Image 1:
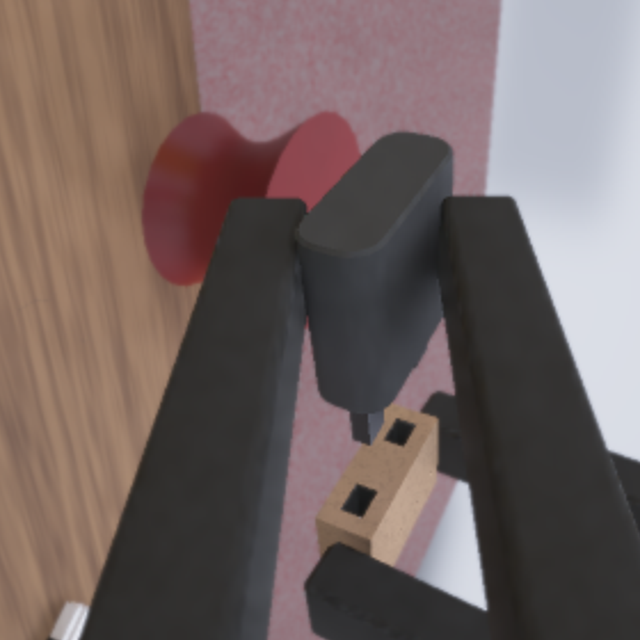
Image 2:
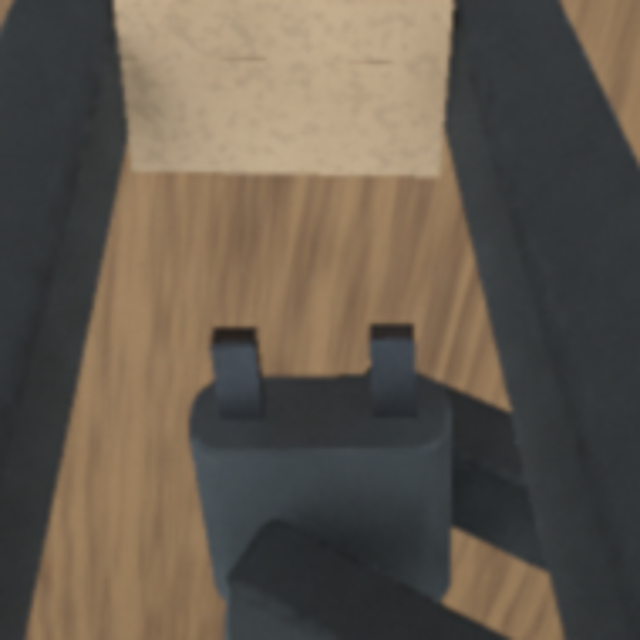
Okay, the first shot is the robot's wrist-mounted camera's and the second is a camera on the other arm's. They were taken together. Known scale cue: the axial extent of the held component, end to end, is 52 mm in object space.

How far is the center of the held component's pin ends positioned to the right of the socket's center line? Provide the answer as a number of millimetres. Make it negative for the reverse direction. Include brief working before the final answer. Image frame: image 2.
Tip at (311, 333), socket at (287, 141)
Gap along the axis ≈ 28.5 mm
Pushed straight in, it lands at (311, 165)
Its miss has a component of 24.2 px to the right
Scale that way ≈ 7.87 px/mm
Offset = 24.2 / 7.87 = 3.1 mm
=> 3.1
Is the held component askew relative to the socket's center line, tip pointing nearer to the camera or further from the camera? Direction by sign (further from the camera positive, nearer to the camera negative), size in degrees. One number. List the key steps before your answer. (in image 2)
Tip at (311, 333)
30 mm back along its center line: (324, 478)
If it were straight, that would be at (311, 477)
The difference has a component of 2.0 px nearer to the camera
At about 5.47 px/mm, that's 2.0 / 5.47 = 0.4 mm
Its rear end leans asin(0.4 / 30) = 1° that way, so its tip points further from the camera
=> 1
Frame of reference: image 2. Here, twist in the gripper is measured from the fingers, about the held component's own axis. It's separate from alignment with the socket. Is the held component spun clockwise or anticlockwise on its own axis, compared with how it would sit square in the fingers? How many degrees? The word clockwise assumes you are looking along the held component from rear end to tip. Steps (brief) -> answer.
Across its tip, its midline runs from (210, 335) to (414, 330)
Square in the fingers, that would run from (225, 303) to (405, 364)
So it's rolled about 26° clockwise
=> clockwise, 26 degrees
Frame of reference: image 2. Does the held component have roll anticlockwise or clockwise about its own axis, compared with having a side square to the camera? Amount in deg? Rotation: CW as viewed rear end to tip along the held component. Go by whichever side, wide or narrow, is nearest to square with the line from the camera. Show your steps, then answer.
Across its tip, its midline runs from (210, 335) to (414, 330)
Square to the camera, that would run from (210, 341) to (413, 324)
So it's rolled about 5° anticlockwise
=> anticlockwise, 5 degrees
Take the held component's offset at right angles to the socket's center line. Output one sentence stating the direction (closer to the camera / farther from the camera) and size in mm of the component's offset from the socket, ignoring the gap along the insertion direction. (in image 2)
The component is 5.3 mm closer to the camera.
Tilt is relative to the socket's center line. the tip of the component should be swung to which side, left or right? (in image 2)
right
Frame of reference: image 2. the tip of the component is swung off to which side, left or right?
left
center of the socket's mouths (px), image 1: (380, 464)
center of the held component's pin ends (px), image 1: (392, 393)
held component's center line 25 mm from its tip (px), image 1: (386, 304)
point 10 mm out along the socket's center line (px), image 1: (379, 435)
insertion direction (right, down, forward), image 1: [0.01, 0.83, 0.56]
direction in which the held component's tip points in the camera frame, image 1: [0.03, 0.79, 0.62]
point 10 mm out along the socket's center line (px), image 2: (288, 203)
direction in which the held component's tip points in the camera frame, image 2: [-0.07, -0.86, -0.50]
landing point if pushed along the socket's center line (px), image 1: (394, 482)
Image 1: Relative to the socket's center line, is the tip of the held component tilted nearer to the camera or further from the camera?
further
